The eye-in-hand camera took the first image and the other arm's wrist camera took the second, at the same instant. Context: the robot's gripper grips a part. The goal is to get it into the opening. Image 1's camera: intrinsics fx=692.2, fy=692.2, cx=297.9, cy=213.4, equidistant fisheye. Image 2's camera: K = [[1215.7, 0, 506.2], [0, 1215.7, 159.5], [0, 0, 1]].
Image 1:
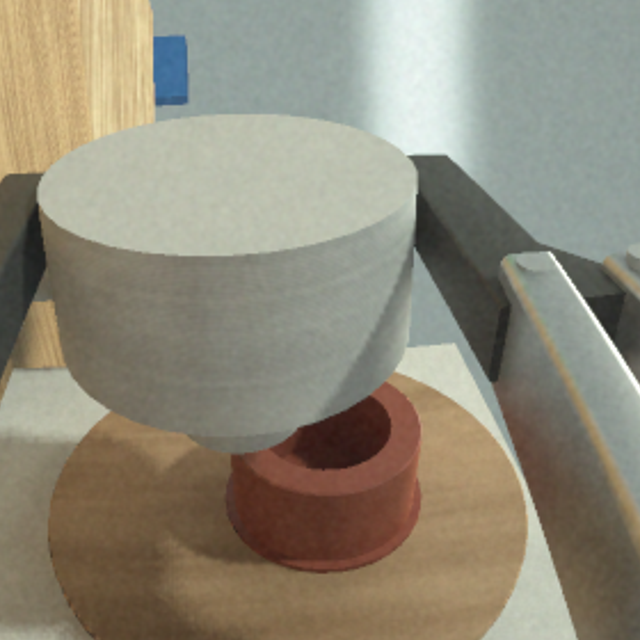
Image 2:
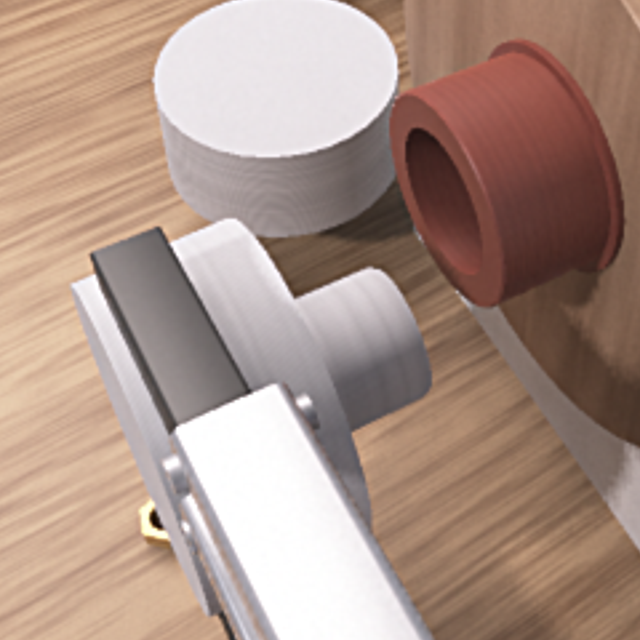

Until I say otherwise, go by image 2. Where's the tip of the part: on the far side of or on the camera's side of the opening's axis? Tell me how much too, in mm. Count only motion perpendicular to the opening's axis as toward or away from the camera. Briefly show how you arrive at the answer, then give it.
Image 2: tip at x=399, y=330, opening at x=442, y=201
Image 1: tip at x=240, y=409, opening at x=325, y=423
Let g be the gap along the axis, d the offset away from image 2's camera, and s the offset downward in image 2
s ≈ 17.4 mm
In image 2 it looks 15.4 mm out along the axis: 0.94 g + 0.33 d - 0.01 s = 15.4
In image 1 it looks -15.6 mm across the axis (right is positive): -0.9 d - 0.43 s = -15.6
Solving: g = 13.4 mm, d = 9.0 mm
=> 9.0 mm to the far side
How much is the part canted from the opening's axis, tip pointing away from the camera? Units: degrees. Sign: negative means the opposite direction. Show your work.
If it were straight, the part would be seen about 75° from end-on
It's seen about 75° from end-on
Its rear end leans 75 - 75 = 0°
=> 0
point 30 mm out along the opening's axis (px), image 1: x=328, y=300
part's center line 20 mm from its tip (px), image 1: x=234, y=318
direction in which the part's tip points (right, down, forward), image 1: [0.00, 0.91, 0.42]
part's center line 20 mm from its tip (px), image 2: x=293, y=378
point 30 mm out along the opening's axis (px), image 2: x=281, y=268
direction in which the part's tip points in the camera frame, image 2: [0.85, -0.35, 0.39]
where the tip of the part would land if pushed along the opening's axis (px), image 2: x=466, y=300
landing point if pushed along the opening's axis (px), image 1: x=243, y=461
